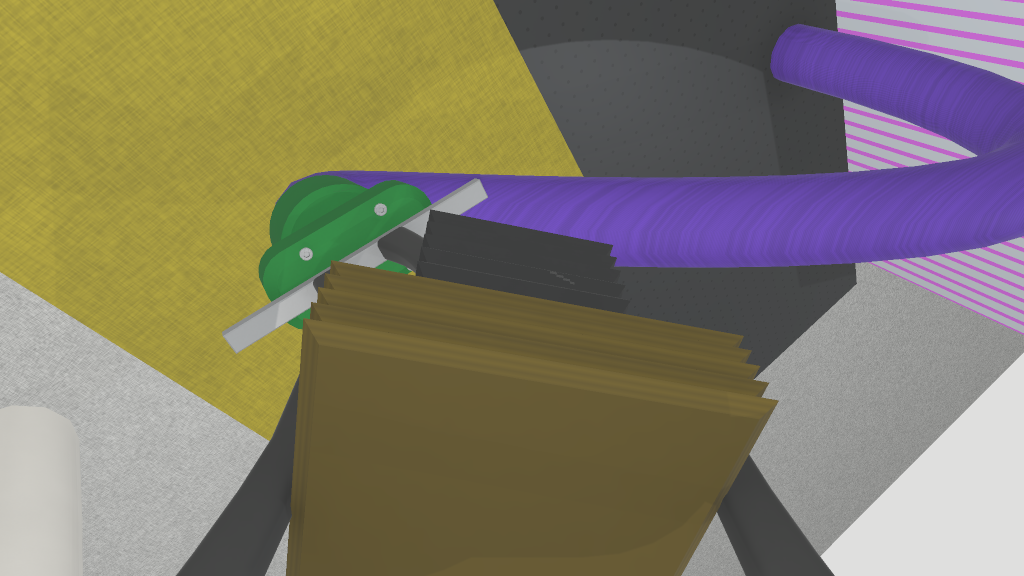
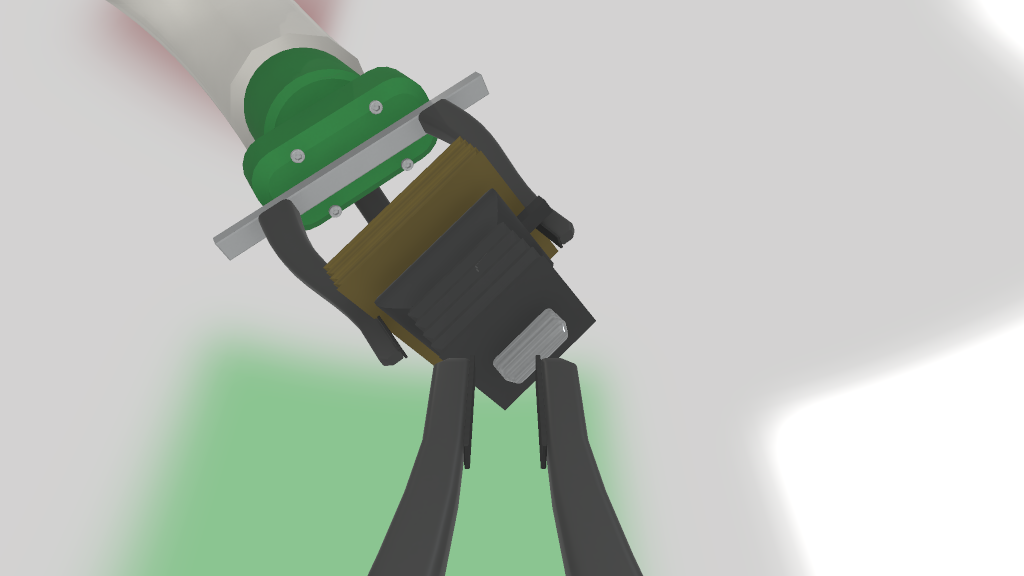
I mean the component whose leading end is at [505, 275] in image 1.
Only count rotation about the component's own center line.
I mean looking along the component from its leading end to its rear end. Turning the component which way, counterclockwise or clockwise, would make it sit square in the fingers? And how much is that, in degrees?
clockwise, 12°
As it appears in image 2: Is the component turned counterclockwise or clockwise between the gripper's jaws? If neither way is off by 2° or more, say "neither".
counterclockwise
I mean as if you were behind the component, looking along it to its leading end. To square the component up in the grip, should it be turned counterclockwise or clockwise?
counterclockwise
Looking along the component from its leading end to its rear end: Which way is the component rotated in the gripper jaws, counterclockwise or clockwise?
counterclockwise
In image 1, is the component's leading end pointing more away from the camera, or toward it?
away
